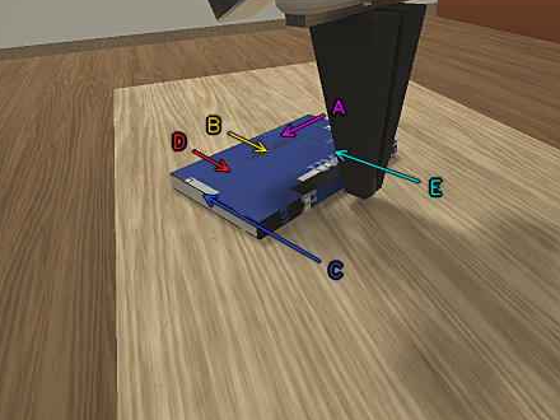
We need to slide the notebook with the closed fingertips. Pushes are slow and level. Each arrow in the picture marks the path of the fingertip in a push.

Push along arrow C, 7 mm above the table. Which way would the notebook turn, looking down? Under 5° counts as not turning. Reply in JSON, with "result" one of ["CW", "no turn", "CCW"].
{"result": "CW"}

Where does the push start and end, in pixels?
From (319, 261) to (205, 196)
